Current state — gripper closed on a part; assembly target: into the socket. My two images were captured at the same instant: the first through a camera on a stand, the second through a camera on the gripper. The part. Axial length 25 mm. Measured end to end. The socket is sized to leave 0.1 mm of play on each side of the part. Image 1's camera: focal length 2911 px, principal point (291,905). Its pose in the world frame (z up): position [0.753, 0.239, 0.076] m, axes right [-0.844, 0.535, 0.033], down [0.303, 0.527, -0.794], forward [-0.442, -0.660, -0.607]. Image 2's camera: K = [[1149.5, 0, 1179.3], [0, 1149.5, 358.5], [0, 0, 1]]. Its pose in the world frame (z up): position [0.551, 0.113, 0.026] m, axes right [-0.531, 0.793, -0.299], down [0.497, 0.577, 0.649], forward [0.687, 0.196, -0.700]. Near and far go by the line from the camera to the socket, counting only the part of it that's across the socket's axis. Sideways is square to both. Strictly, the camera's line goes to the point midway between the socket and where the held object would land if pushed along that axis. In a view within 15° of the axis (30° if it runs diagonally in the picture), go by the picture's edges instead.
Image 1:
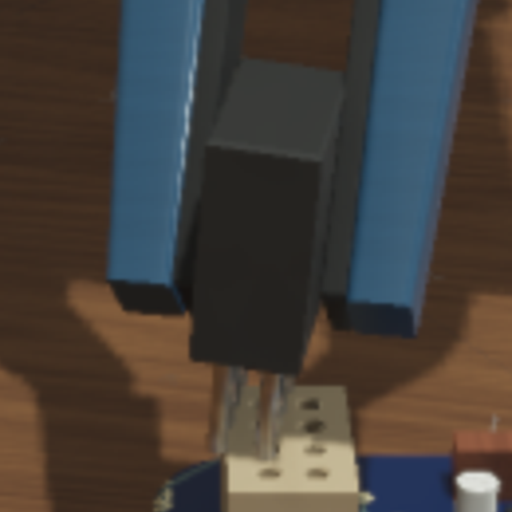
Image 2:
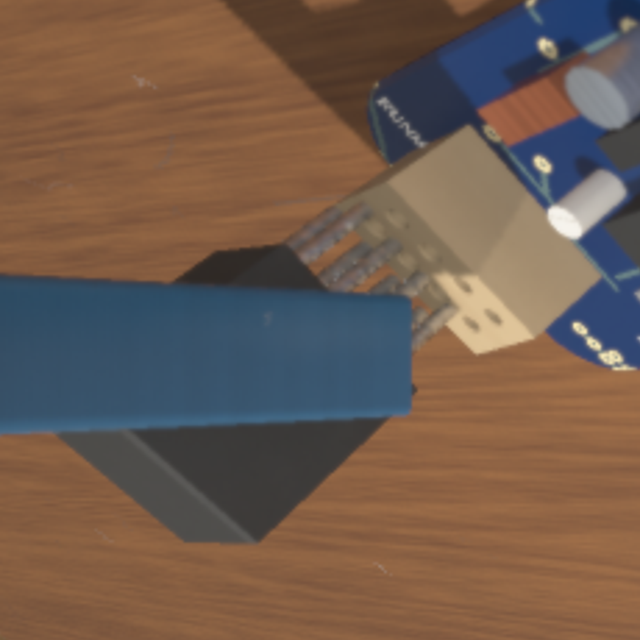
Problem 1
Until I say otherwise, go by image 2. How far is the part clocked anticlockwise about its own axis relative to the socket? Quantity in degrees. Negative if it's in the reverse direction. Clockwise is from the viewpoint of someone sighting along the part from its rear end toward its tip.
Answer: -11

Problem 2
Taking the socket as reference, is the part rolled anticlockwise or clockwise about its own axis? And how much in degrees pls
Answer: 11 deg clockwise

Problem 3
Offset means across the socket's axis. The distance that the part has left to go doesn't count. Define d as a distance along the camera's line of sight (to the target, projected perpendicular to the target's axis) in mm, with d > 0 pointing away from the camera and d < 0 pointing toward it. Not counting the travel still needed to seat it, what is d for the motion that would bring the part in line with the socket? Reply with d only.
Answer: -2.4

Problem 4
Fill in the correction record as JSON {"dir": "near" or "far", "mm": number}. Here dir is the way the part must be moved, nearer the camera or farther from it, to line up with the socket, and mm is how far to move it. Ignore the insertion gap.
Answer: {"dir": "near", "mm": 2.4}

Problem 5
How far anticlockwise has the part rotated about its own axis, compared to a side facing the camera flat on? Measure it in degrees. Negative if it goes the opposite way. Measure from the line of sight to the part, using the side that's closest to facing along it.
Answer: -20

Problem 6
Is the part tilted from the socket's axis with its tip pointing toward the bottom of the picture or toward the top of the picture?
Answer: Up

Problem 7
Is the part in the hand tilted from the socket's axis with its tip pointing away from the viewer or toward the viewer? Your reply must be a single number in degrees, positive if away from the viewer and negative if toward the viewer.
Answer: 3

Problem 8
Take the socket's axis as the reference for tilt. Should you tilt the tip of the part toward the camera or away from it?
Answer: toward

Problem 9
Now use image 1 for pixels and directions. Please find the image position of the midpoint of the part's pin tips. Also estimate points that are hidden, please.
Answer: (250,418)

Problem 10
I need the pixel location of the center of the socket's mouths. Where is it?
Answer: (288,437)

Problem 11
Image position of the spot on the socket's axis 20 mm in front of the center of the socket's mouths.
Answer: (298,181)

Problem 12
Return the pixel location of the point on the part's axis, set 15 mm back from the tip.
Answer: (268,232)

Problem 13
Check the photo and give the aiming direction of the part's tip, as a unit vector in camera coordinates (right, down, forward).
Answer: [-0.09, 0.78, 0.62]

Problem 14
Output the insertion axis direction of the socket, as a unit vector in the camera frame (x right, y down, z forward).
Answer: [-0.03, 0.79, 0.61]

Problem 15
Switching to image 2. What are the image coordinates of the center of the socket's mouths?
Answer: (434,273)

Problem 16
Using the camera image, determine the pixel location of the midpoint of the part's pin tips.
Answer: (394,262)

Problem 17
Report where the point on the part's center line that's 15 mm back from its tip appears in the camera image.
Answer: (249,381)

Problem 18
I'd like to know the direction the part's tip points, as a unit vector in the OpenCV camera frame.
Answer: [0.24, -0.66, 0.71]

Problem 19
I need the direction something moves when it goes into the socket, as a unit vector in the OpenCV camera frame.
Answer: [0.30, -0.65, 0.70]

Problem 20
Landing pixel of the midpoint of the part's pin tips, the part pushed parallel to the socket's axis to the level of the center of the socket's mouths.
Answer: (398,259)

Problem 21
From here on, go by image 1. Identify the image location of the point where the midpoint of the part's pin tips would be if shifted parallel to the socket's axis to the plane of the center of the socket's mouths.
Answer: (250,423)

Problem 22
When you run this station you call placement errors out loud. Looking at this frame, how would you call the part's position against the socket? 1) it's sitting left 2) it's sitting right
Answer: 1

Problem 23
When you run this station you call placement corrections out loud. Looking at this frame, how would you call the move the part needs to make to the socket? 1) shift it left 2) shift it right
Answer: 2
